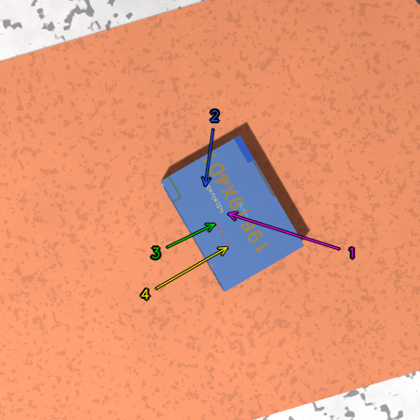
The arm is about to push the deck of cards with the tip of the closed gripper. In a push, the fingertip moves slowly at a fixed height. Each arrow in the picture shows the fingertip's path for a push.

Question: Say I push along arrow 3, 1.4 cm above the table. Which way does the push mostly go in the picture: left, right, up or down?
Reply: right

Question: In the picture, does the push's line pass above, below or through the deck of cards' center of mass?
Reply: Through it

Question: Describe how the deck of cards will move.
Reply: It slides along with almost no turn.
